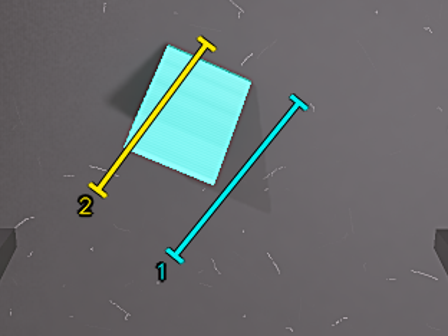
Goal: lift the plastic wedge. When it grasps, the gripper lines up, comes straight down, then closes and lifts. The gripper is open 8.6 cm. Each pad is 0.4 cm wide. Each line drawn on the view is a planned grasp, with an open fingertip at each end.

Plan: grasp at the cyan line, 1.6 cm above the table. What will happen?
The fingers miss it, and close on air.
